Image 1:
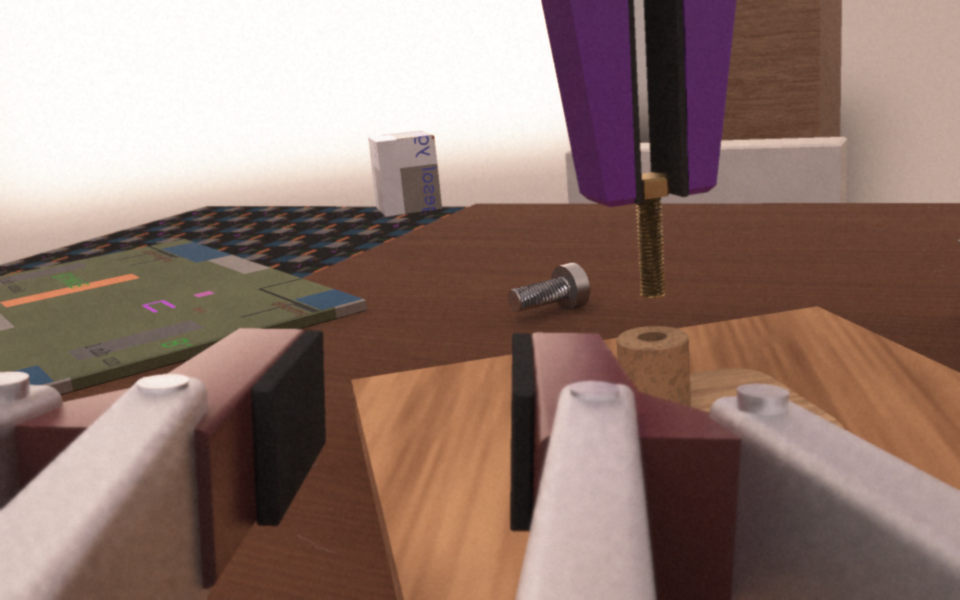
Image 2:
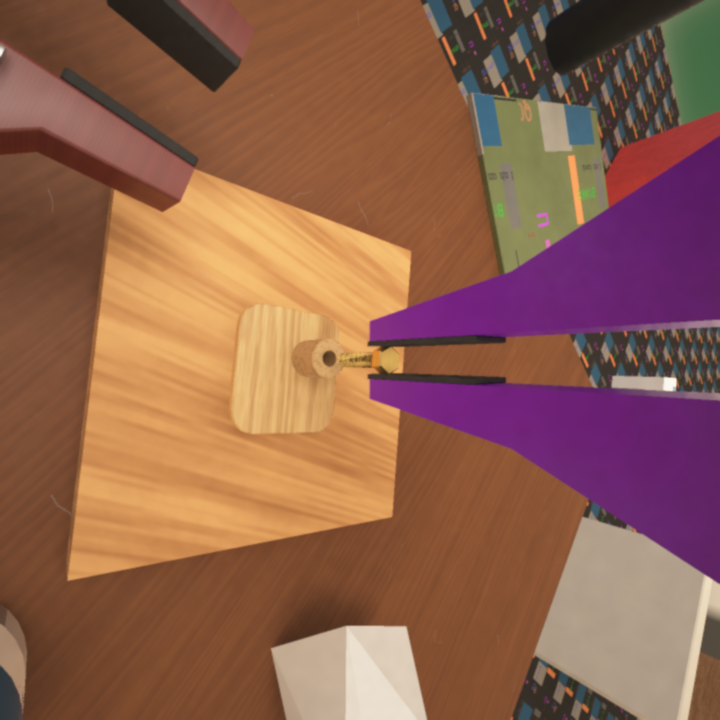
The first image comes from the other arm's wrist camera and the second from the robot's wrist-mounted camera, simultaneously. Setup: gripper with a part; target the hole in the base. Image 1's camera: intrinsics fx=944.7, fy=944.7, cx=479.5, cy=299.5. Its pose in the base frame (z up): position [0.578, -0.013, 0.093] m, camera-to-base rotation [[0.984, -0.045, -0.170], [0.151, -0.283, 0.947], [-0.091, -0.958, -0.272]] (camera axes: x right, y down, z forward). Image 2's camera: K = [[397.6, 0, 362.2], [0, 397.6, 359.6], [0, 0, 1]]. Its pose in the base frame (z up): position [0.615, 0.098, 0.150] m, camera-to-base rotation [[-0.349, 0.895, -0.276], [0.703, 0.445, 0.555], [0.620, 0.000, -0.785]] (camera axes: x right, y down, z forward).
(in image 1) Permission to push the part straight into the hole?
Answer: Yes. It's lined up and straight, so push it straight in.
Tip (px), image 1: x=652, y=295
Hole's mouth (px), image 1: x=652, y=336
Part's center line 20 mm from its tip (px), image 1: x=648, y=194
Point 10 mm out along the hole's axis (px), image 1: x=650, y=288
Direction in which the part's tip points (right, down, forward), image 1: [0.09, 0.96, 0.27]
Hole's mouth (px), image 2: x=329, y=358
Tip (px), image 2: x=343, y=360
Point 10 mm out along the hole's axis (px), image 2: x=345, y=358
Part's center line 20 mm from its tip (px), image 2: x=382, y=360
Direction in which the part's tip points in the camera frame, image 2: [-0.62, 0.00, 0.78]
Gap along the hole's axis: 8.5 mm
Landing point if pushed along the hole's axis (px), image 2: x=329, y=360
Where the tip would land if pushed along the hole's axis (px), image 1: x=654, y=336
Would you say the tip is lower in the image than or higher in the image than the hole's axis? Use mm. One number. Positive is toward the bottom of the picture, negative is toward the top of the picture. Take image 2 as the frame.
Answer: 0.5
